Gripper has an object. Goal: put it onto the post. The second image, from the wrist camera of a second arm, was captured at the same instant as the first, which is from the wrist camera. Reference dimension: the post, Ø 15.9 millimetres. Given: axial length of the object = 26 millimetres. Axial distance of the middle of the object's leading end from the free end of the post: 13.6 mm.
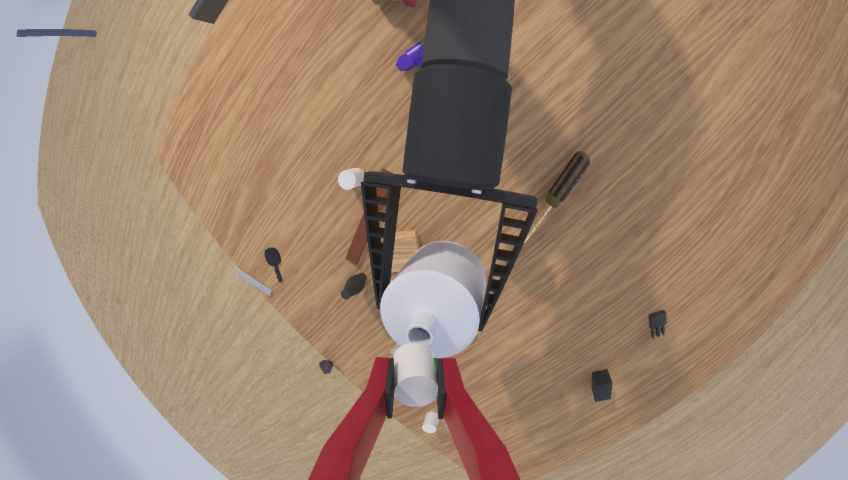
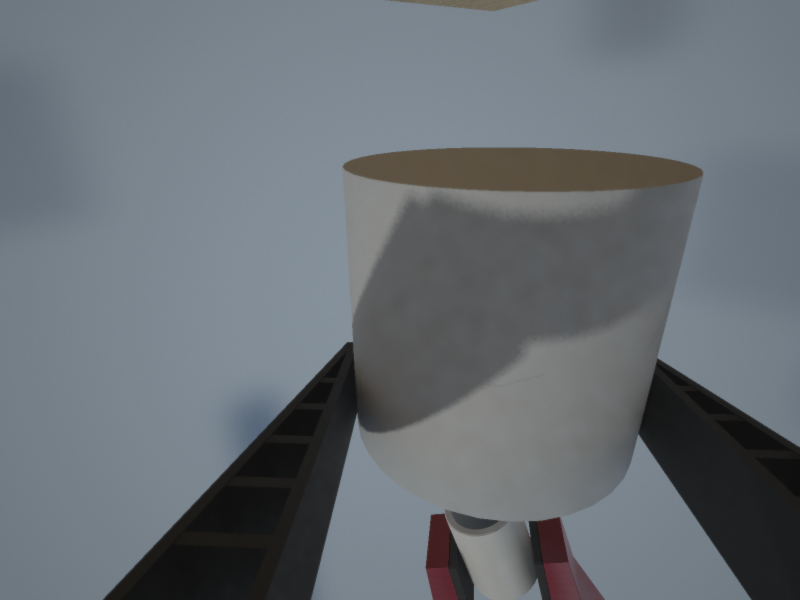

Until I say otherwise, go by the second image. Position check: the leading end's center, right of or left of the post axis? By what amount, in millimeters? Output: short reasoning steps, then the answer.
Leading end at [479, 503], post at [482, 479]
Gap along the axis ≈ 13.6 mm
Pushed straight on, it lands at [482, 466]
Its miss has a component of 1.3 px left
Scale that way ≈ 3.84 px/mm
Offset = 1.3 / 3.84 = 0.3 mm
Answer: 0.3 mm left

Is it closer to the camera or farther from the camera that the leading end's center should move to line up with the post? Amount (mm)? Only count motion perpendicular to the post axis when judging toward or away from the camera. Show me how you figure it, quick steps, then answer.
The second image: leading end at [479, 503], post at [482, 479]
The first image: leading end at [412, 357], post at [419, 337]
Let g be the gap along the axis, d the offset away from the second image's camera, and s the offset to the right in the second image
s ≈ -0.3 mm
In the second image it looks 6.3 mm out along the axis: 0.71 g - 0.7 d = 6.3
In the first image it looks 11.8 mm out along the axis: 0.6 g + 0.73 d - 0.32 s = 11.8
Solving: g = 13.6 mm, d = 4.8 mm
Answer: 4.8 mm closer

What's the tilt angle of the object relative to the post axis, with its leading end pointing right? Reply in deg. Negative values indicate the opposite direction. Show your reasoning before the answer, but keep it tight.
Leading end at [479, 503]
20 mm back along its center line: [498, 551]
If it were straight, that would be at [475, 551]
The difference has a component of 22.6 px right
At about 3.44 px/mm, that's 22.6 / 3.44 = 6.6 mm
Its rear end leans asin(6.6 / 20) = 19° that way, so its leading end points left
Answer: -19

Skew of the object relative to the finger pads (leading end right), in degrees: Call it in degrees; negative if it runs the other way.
-5

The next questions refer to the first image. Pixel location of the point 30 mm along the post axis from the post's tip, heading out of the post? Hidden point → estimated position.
[403, 370]

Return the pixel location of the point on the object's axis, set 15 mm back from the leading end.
[414, 376]

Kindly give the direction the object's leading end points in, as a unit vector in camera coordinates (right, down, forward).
[-0.08, -0.33, 0.94]

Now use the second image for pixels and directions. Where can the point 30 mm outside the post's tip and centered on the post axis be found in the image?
[476, 558]

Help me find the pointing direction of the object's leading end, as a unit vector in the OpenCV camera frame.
[-0.34, -0.88, -0.33]

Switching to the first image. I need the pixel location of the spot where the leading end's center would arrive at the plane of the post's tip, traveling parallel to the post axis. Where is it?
[419, 343]
